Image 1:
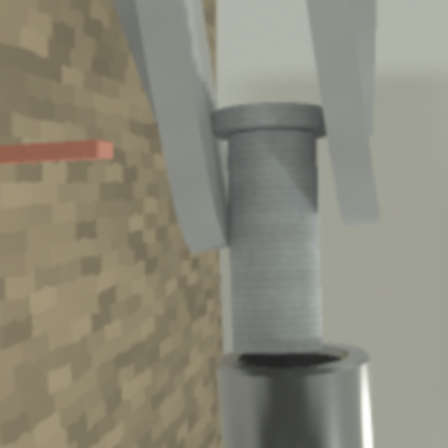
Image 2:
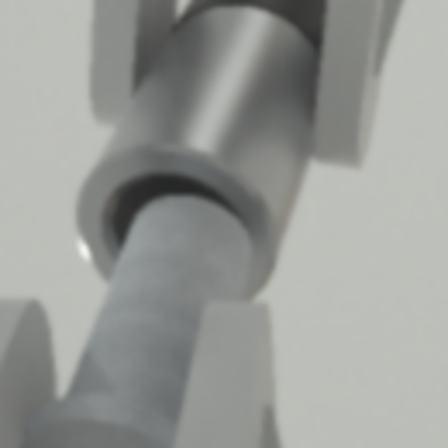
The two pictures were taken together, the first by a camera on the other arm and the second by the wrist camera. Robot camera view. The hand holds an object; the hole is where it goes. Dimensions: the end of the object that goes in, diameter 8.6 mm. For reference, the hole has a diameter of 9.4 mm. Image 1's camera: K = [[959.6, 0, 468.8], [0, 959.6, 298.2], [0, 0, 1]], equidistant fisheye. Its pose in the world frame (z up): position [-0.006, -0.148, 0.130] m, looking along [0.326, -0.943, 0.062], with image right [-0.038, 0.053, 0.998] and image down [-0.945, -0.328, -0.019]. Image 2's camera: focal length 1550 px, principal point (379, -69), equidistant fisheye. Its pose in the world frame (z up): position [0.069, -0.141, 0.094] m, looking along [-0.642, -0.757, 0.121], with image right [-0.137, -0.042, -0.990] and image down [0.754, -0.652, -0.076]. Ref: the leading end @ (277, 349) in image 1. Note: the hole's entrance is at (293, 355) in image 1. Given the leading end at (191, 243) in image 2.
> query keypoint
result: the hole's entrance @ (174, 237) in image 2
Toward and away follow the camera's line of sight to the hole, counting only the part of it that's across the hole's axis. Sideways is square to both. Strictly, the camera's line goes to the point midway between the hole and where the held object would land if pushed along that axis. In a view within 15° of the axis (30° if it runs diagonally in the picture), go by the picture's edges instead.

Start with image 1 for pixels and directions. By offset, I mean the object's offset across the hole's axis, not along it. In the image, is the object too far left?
Yes

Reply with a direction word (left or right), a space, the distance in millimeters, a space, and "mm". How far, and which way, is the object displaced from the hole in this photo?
left 1.4 mm

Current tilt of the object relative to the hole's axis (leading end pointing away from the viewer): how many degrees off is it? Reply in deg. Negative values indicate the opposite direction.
-7

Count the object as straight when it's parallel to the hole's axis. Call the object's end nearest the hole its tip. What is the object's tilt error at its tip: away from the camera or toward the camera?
The tip is off by 7° toward the camera.
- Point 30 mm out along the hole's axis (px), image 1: (283, 36)
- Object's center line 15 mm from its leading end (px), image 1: (272, 190)
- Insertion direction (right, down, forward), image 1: [0.02, 0.99, 0.14]
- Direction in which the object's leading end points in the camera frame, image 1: [0.03, 1.00, 0.02]
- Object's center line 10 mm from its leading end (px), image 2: (157, 342)
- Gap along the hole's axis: 0.7 mm
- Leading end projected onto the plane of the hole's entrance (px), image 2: (194, 238)
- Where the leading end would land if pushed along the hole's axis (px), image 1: (278, 356)
